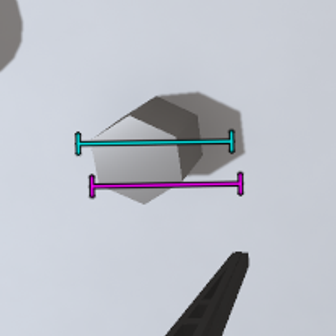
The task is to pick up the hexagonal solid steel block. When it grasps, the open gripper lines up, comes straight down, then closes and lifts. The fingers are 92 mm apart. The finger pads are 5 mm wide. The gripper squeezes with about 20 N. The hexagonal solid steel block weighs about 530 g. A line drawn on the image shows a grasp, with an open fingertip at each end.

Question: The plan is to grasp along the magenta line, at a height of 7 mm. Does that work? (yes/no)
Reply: no
